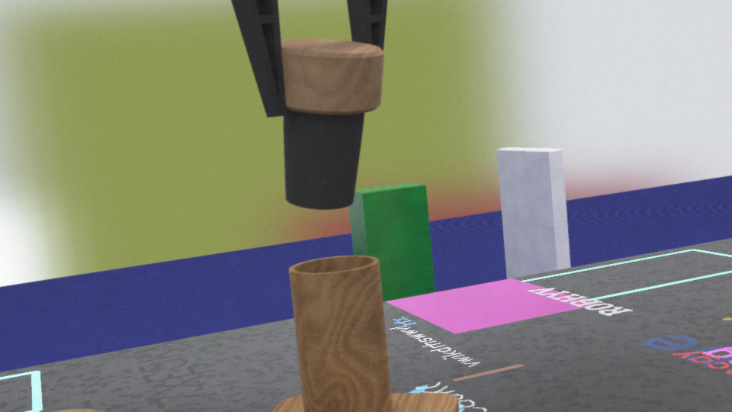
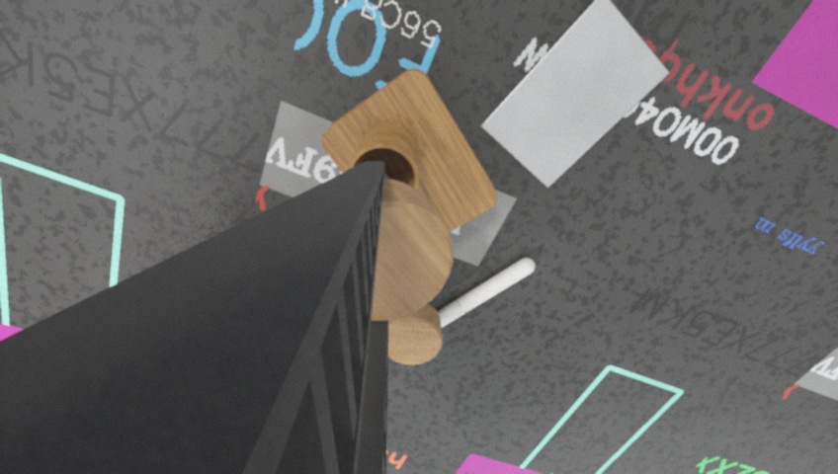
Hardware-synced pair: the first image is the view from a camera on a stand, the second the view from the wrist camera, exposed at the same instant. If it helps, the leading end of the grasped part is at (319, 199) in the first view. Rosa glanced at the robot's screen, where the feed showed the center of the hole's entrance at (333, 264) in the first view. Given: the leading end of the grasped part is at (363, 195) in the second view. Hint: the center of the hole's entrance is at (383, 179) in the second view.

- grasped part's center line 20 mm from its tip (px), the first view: (322, 132)
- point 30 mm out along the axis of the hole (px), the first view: (323, 161)
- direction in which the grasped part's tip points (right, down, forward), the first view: [-0.06, 0.95, 0.29]
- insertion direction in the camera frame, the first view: [0.10, 0.99, 0.11]
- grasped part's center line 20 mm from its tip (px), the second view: (372, 221)
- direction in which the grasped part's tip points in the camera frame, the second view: [-0.24, -0.46, 0.86]
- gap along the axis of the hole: 19 mm
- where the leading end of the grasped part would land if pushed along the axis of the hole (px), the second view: (370, 176)
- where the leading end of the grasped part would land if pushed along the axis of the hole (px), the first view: (326, 262)
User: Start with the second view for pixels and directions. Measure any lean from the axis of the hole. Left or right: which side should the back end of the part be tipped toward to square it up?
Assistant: Left
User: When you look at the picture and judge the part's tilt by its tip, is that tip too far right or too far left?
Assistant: The tip is too far left.
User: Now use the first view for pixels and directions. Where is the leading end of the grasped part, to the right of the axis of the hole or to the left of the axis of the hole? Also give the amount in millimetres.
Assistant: 2 mm left
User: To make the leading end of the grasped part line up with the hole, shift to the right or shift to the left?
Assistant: right
